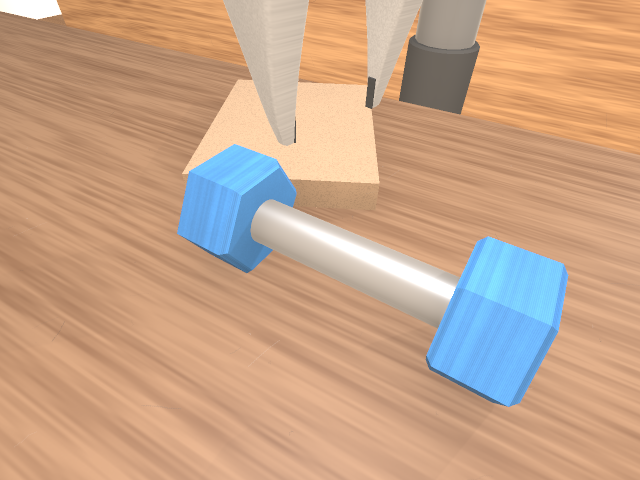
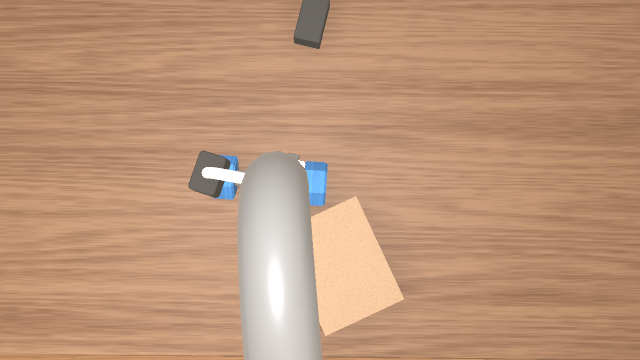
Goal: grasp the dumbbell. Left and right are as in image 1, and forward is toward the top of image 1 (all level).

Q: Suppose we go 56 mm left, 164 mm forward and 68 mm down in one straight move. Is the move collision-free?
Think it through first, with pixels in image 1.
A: Path of the gripper's tip: [333, 123] to [263, 110]
Height above the table: 78 mm to 11 mm
After 157 mm, a finger hits the box at [290, 102].
Answer: No
